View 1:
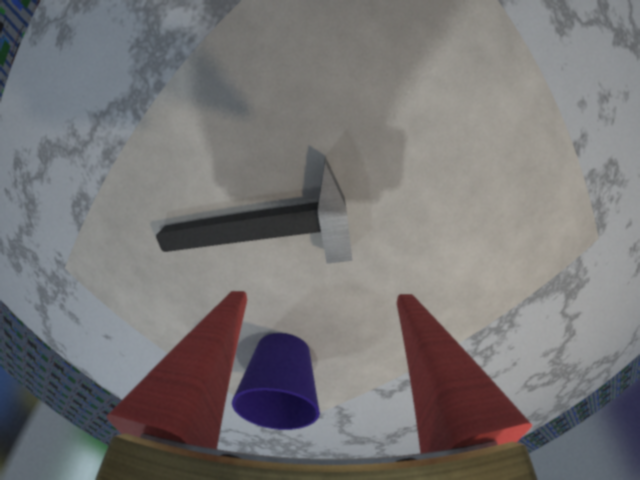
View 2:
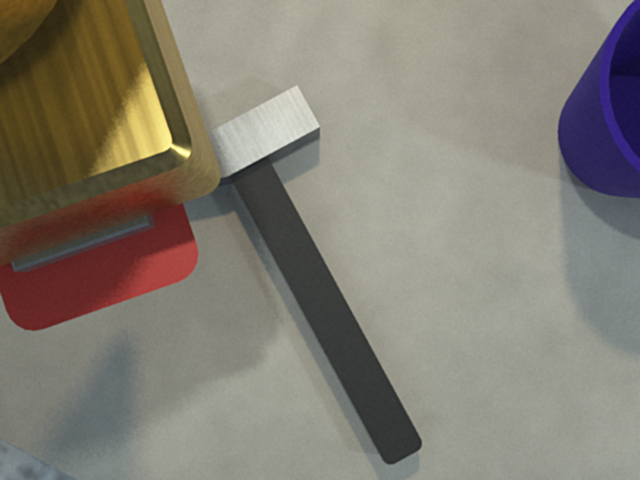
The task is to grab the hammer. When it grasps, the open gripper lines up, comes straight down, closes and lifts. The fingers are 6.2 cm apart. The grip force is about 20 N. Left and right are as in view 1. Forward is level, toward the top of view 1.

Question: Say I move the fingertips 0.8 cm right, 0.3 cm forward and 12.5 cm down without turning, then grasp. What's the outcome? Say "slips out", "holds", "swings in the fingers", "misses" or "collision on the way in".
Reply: holds

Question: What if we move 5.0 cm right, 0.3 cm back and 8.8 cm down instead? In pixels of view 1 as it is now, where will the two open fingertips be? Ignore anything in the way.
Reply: (352, 214) and (441, 216)

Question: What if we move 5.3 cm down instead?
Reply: (267, 235) and (378, 237)

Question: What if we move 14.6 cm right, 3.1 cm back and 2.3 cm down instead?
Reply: (513, 307) and (579, 300)

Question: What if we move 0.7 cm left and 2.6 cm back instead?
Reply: (241, 337) and (374, 341)

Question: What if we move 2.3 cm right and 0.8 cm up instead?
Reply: (300, 311) and (453, 309)

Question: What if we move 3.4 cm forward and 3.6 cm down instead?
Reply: (255, 187) and (390, 189)

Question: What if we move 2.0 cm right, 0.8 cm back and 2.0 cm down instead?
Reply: (299, 283) and (426, 284)

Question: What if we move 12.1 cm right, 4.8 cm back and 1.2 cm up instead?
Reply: (491, 376) and (570, 360)
